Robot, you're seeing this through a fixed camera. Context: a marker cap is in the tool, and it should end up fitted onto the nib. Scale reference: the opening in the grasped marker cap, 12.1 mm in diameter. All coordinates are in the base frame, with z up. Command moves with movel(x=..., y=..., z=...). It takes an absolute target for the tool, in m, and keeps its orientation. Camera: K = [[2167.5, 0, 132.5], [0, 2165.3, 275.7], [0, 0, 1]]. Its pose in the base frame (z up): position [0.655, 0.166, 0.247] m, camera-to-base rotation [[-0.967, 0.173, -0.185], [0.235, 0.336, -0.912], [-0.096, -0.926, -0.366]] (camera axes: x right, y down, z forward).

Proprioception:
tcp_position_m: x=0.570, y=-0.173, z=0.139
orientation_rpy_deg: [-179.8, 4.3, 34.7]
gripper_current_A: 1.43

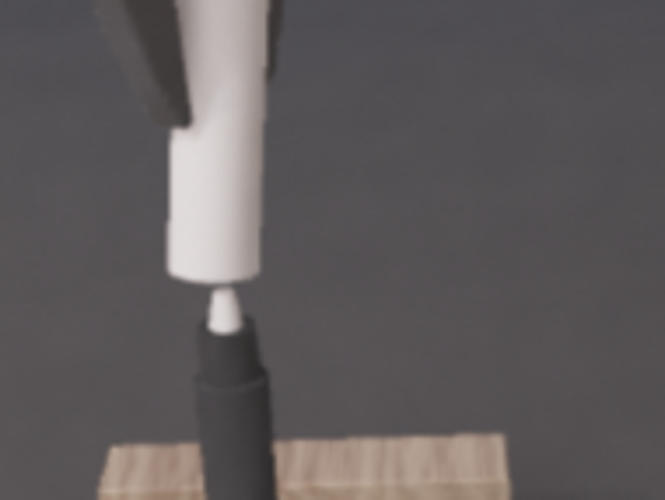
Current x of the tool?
0.570
